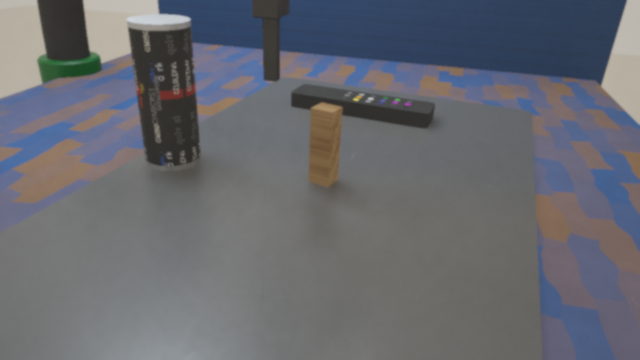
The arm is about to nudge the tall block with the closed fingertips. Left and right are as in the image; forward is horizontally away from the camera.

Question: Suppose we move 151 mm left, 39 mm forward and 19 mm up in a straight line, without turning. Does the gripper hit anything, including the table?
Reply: Yes
